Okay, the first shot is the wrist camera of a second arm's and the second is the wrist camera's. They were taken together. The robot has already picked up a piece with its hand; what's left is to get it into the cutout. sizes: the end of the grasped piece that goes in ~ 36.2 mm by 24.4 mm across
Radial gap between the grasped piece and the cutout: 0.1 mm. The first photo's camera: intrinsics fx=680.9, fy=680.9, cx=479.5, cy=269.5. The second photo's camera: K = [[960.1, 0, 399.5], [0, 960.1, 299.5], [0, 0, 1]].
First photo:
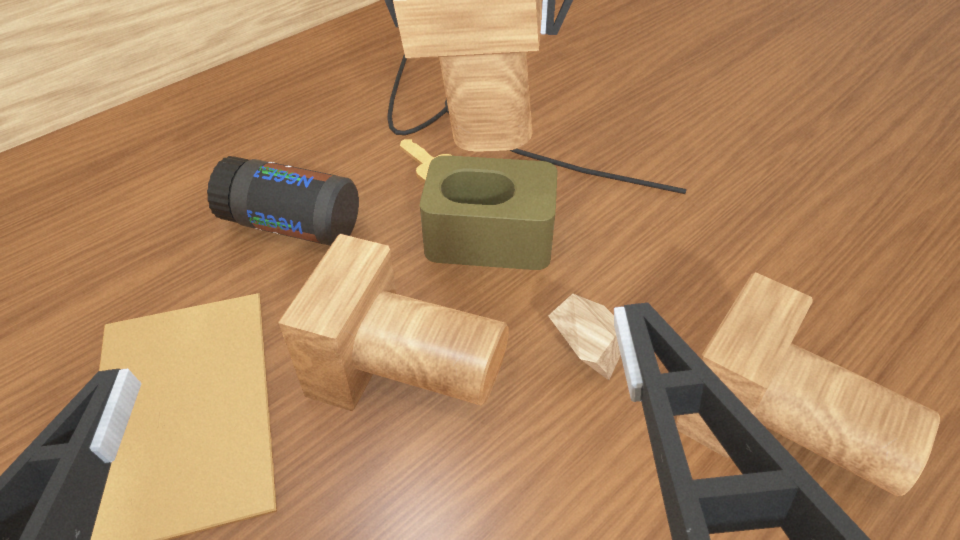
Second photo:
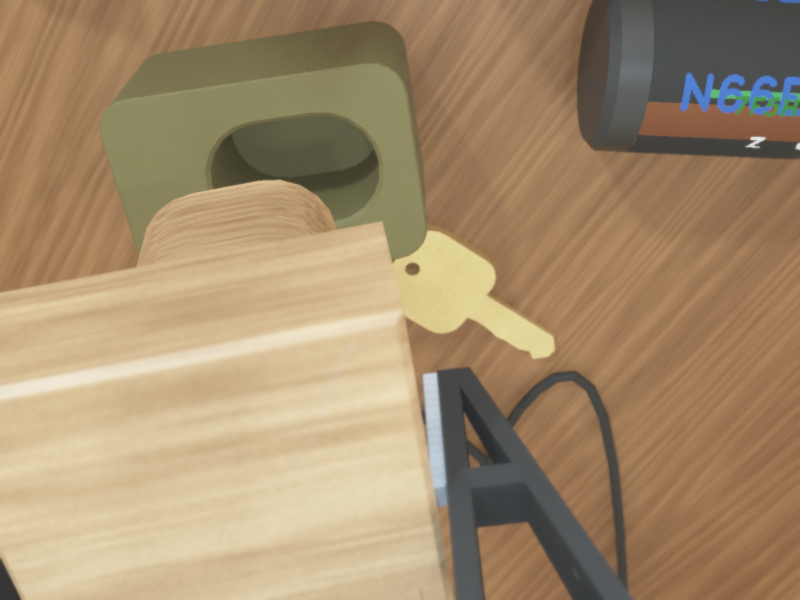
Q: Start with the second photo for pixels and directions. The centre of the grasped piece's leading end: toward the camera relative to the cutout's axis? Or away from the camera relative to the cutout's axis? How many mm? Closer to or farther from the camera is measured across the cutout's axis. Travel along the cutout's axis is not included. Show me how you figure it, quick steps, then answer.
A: The second photo: leading end at (241, 244), cutout at (294, 175)
The first photo: leading end at (493, 136), cutout at (477, 186)
Let g be the gap along the axis, d the offset away from the second photo's camera, and s the offset to the right in the second photo
s ≈ -6.6 mm
In the second photo it looks 14.8 mm out along the axis: 0.4 g + 0.91 d + 0.04 s = 14.8
In the first photo it looks 22.6 mm out along the axis: 0.77 g + 0.54 d + 0.35 s = 22.6
Solving: g = 30.0 mm, d = 3.4 mm
Answer: away, 3.4 mm
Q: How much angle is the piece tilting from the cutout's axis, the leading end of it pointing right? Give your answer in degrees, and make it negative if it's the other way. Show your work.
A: Leading end at (241, 244)
50 mm back along its center line: (231, 397)
If it were straight, that would be at (192, 403)
The difference has a component of 36.2 px right
At about 7.1 px/mm, that's 36.2 / 7.1 = 5.1 mm
Its back end leans asin(5.1 / 50) = 6° that way, so its leading end points left
Answer: -6
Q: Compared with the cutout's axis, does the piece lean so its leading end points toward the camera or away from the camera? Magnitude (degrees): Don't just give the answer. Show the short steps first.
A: If it were straight, the piece would be seen about 28° from end-on
It's seen about 26° from end-on
Its back end leans 28 - 26 = 2° toward the camera, so its leading end points away from the camera
Answer: away, 2 degrees
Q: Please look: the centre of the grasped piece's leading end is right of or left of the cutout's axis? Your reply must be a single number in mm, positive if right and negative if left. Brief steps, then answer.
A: Leading end at (241, 244), cutout at (294, 175)
Gap along the axis ≈ 30.2 mm
Pushed straight in, it lands at (261, 180)
Its miss has a component of 31.0 px left
Scale that way ≈ 4.72 px/mm
Offset = 31.0 / 4.72 = 6.6 mm
Answer: -6.6
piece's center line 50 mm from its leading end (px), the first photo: (480, 34)
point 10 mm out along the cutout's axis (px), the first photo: (477, 170)
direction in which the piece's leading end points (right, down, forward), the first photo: [0.12, 0.69, 0.72]
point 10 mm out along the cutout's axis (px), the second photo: (290, 195)
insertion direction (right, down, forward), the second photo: [0.00, -0.51, 0.86]
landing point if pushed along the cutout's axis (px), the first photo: (492, 187)
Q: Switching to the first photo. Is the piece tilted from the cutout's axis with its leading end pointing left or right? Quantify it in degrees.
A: right, 7 degrees
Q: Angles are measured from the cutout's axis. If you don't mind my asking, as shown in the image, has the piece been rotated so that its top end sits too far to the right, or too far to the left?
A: Its top end sits 7° too far to the left.
